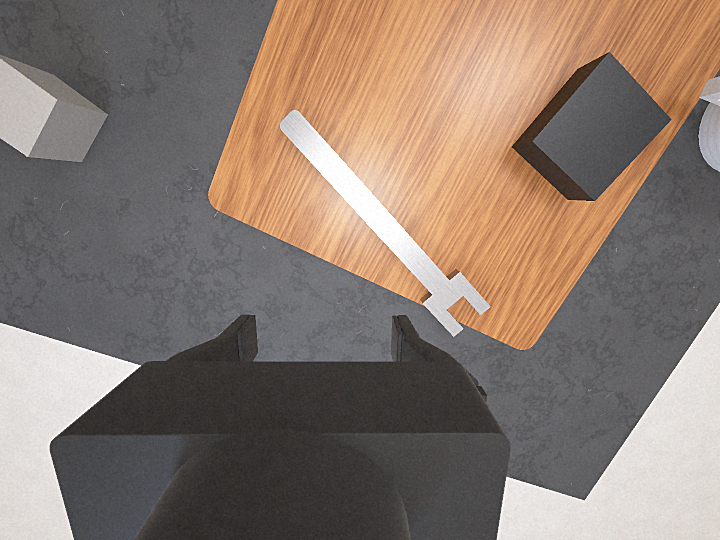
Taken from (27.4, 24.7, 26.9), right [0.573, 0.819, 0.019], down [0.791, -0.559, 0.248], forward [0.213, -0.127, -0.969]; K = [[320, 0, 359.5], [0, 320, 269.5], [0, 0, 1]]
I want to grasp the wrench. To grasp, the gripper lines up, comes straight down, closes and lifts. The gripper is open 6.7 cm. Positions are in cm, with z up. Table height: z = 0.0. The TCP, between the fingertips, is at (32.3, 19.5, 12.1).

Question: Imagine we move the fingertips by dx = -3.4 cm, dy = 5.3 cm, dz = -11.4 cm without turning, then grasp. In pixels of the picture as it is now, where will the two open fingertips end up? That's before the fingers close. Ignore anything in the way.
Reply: (323, 203) and (407, 204)

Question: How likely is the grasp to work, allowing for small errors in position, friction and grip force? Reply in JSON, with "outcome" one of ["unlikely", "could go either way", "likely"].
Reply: {"outcome": "could go either way"}

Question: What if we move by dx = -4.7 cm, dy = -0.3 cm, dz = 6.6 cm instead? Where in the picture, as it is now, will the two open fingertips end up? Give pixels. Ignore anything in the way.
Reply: (64, 315) and (313, 316)

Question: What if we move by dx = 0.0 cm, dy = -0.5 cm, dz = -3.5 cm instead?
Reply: (267, 312) and (378, 313)

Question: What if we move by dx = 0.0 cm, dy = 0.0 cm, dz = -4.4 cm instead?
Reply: (277, 303) and (383, 303)

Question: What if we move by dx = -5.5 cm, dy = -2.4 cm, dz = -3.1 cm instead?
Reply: (177, 260) and (296, 260)

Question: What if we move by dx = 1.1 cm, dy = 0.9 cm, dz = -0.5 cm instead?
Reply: (286, 335) and (415, 336)

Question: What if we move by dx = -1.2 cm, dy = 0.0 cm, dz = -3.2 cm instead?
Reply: (260, 294) and (374, 295)

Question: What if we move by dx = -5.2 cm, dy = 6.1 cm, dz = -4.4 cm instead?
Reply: (304, 174) and (421, 176)
